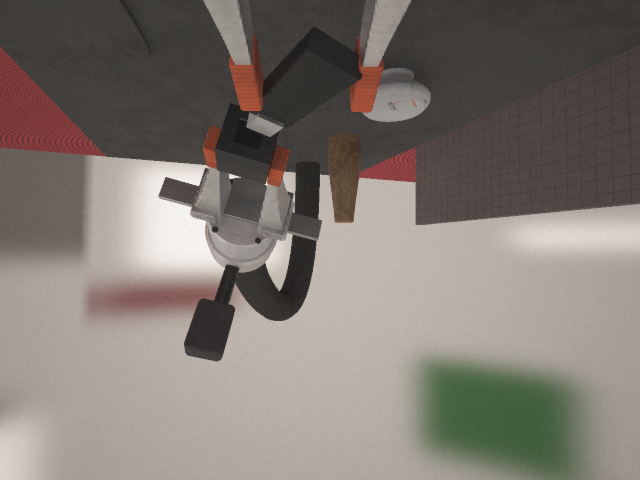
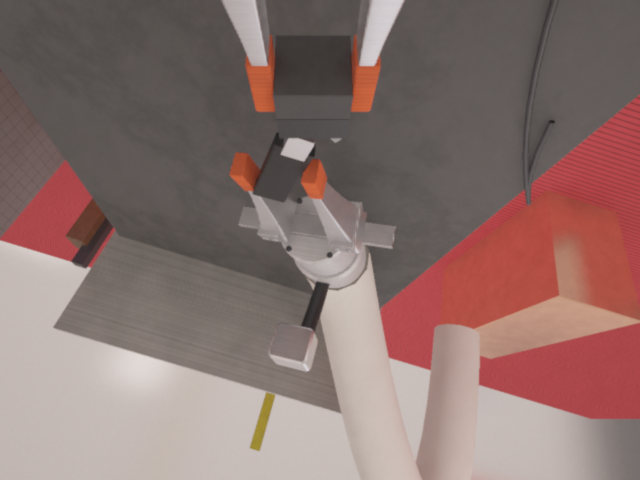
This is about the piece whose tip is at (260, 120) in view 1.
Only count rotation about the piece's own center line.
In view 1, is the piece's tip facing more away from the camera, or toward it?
Away
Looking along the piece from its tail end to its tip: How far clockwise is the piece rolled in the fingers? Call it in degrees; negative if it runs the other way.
11
